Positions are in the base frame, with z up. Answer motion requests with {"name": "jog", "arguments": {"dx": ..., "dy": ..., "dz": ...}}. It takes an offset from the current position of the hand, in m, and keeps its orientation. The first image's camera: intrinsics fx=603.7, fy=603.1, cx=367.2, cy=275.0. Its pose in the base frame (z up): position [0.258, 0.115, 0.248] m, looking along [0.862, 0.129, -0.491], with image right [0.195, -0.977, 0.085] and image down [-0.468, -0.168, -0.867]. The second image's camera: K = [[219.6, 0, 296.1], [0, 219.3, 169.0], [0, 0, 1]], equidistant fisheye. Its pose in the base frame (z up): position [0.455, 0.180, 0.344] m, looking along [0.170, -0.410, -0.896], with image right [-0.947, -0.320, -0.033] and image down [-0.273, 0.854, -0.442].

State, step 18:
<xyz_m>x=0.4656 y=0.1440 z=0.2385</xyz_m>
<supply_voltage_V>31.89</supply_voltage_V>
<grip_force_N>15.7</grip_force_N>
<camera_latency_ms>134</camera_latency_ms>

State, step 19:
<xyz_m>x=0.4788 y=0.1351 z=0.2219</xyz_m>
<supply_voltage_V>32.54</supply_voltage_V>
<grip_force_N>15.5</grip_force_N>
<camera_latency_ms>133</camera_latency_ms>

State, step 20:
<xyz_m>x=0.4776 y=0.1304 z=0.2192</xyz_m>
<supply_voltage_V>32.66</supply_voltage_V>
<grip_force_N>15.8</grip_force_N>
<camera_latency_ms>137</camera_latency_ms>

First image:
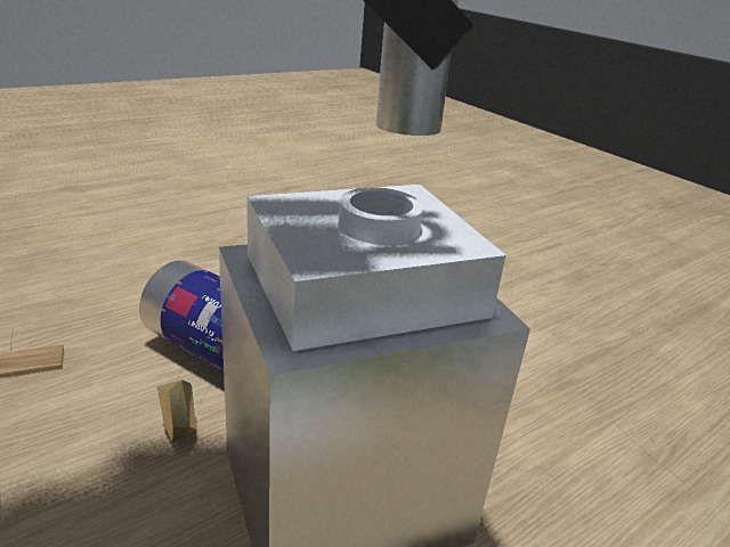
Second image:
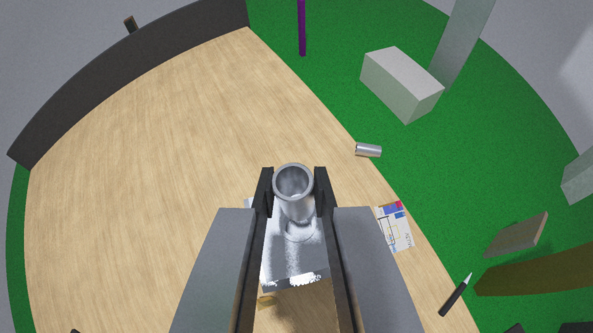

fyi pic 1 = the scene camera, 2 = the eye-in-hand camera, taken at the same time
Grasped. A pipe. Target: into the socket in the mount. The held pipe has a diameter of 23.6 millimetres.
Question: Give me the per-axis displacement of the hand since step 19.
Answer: x=-0.0012 y=-0.0047 z=-0.0027
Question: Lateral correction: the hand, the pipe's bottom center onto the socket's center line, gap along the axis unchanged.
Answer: {"name": "jog", "arguments": {"dx": -0.0005, "dy": 0.0068, "dz": 0.0000}}
